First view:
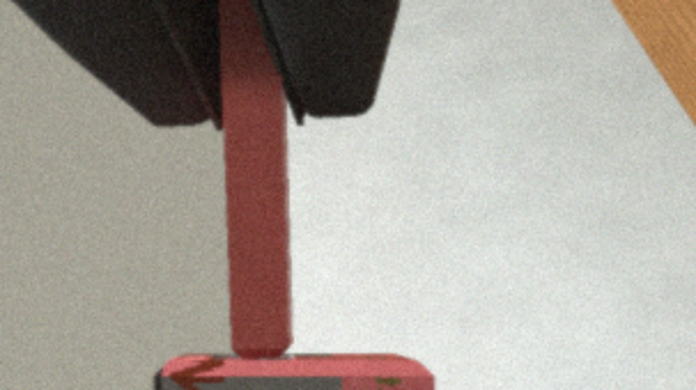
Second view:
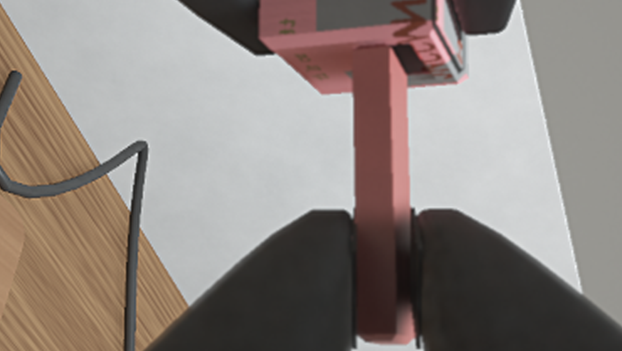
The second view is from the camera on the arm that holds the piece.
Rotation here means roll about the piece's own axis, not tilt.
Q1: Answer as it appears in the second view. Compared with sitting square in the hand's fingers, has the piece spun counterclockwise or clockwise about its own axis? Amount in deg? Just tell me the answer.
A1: 13° counterclockwise
